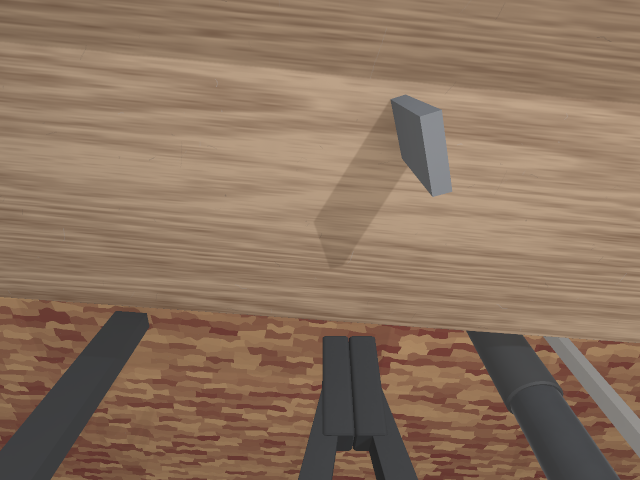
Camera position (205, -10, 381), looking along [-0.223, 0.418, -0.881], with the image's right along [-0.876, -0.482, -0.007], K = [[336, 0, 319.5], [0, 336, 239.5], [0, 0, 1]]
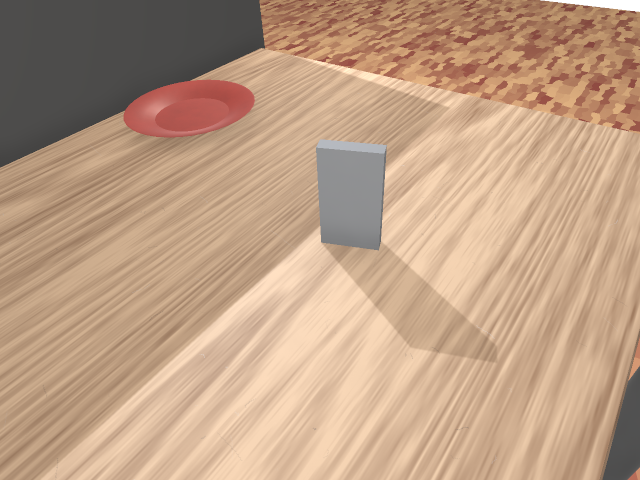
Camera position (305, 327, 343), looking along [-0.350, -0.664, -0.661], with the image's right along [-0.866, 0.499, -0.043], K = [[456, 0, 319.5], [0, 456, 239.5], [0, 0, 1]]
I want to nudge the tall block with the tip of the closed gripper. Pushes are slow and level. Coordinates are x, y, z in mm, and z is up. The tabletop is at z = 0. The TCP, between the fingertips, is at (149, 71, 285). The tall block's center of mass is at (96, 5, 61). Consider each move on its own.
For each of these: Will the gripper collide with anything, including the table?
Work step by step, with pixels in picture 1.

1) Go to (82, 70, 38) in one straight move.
Path of the gripper's tip: (347, 346) to (386, 195)
Height above the table: 285 mm to 38 mm
Nothing is in the way.
Answer: No.

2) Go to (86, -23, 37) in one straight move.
Path of the gripper's tip: (347, 346) to (437, 113)
Height above the table: 285 mm to 37 mm
After 179 mm, a finger hits the tall block at (426, 162).
Answer: Yes.

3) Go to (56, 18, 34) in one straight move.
Path of the gripper's tip: (347, 346) to (434, 164)
Height above the table: 285 mm to 34 mm
After 178 mm, a finger hits the tall block at (431, 193).
Answer: Yes.

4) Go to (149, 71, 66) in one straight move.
Path of the gripper's tip: (347, 346) to (332, 175)
Height above the table: 285 mm to 66 mm
Nothing is in the way.
Answer: No.

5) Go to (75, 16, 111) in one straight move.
Path of the gripper's tip: (347, 346) to (445, 176)
Height above the table: 285 mm to 111 mm
After 185 mm, a finger hits the tall block at (442, 189).
Answer: Yes.
